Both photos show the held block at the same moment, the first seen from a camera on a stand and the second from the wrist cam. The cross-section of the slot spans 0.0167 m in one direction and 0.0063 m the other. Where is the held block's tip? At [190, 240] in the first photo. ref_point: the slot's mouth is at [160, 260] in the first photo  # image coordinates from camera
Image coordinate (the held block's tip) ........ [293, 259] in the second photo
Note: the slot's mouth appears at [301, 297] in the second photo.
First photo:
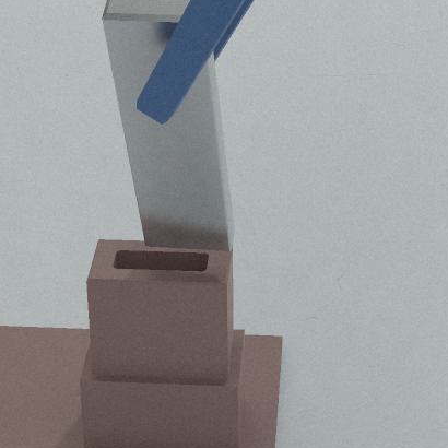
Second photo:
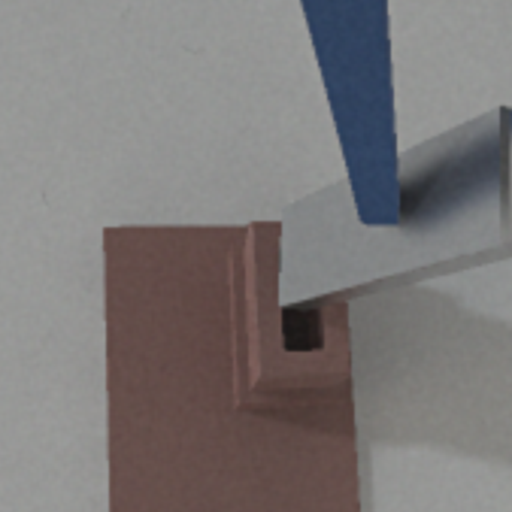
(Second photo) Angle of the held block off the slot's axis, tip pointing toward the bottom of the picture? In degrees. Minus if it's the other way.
-1
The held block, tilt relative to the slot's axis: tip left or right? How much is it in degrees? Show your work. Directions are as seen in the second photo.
Tip at [293, 259]
50 mm back along its center line: [493, 187]
If it were straight, that would be at [341, 155]
The difference has a component of 159.2 px right
At about 9.19 px/mm, that's 159.2 / 9.19 = 17.3 mm
Its rear end leans asin(17.3 / 50) = 20° that way, so its tip points left
So: left, 20°
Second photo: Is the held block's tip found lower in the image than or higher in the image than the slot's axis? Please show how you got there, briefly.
Tip at [293, 259], slot at [301, 297]
Gap along the axis ≈ 3.6 mm
Pushed straight in, it lands at [291, 264]
Its miss has a component of 32.4 px toward the top of the picture
Scale that way ≈ 6.34 px/mm
Offset = 32.4 / 6.34 = 5.1 mm
So: higher
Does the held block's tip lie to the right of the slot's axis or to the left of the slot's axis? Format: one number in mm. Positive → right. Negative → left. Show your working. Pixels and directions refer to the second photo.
Tip at [293, 259], slot at [301, 297]
Gap along the axis ≈ 3.6 mm
Pushed straight in, it lands at [291, 264]
Its miss has a component of 11.2 px left
Scale that way ≈ 6.53 px/mm
Offset = 11.2 / 6.53 = 1.7 mm
So: -1.7
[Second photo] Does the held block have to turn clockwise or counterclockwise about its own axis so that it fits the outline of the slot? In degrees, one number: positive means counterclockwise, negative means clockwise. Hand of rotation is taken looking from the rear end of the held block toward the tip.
5
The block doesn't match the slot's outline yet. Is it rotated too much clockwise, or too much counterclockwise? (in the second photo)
It's rotated too much clockwise.
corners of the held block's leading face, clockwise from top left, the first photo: [152, 229], [232, 233], [229, 252], [148, 247]
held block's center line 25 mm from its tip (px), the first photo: [175, 144]
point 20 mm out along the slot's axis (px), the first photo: [157, 161]
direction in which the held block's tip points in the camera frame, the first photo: [0.10, 0.65, 0.76]
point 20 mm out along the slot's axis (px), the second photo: [317, 271]
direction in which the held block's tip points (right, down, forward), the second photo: [-0.58, 0.12, 0.81]
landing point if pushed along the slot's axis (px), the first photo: [190, 257]
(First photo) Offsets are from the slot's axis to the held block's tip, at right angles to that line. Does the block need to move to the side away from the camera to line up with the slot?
No
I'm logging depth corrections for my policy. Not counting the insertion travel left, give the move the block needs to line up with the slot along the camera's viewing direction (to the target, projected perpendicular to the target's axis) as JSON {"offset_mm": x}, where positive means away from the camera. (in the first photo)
{"offset_mm": -0.7}
